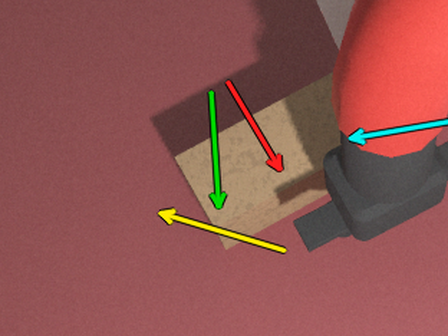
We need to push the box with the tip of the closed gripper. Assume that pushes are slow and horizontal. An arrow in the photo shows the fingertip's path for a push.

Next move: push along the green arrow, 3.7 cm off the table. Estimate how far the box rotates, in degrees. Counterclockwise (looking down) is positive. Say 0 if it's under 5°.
35

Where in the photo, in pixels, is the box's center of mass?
(278, 162)

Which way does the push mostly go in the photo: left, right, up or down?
down

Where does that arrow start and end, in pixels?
From (211, 92) to (218, 206)
